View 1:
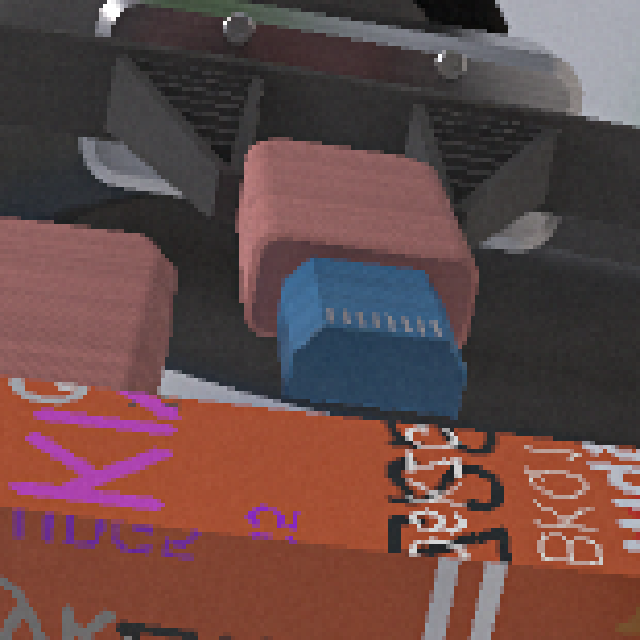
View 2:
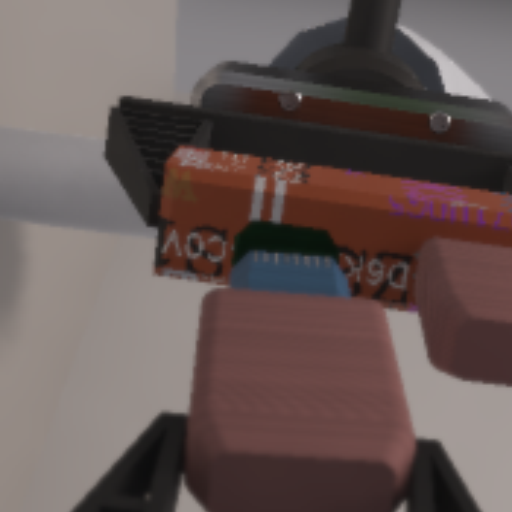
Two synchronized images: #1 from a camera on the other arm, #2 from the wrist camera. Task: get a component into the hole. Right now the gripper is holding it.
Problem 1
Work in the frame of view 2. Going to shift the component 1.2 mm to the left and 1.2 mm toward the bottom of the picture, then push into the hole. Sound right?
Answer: No. Tilt the component's rear end 3 degrees to the left and 7 degrees toward the top of the picture, pivoting on its tip. Turn it 3 degrees clockwise, as seen from its rear end. Then make that move, and push it straight in.
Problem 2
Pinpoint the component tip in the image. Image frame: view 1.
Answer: (378, 370)
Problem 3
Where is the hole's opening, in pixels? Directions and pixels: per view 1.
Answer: (390, 521)
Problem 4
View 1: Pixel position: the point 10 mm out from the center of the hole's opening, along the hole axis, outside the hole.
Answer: (388, 453)
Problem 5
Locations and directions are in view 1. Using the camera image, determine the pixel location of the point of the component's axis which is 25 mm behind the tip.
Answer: (355, 270)
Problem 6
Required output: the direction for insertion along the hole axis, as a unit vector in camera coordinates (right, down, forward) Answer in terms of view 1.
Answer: [0.00, 0.45, -0.89]
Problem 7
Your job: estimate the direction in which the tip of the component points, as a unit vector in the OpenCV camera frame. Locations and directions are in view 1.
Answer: [0.09, 0.36, -0.93]
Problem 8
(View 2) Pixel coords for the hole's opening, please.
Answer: (286, 249)
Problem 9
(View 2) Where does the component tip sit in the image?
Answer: (288, 279)
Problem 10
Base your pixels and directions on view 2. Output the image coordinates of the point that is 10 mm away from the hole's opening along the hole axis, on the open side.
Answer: (283, 265)
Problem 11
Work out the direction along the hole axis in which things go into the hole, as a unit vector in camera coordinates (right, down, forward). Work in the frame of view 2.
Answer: [-0.03, -0.19, 0.98]
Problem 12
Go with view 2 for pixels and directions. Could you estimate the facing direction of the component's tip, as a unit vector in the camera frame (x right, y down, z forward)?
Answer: [-0.09, -0.31, 0.95]
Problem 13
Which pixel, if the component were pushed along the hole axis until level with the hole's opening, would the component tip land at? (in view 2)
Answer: (294, 241)
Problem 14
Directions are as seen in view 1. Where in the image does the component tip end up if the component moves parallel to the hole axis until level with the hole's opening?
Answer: (380, 506)
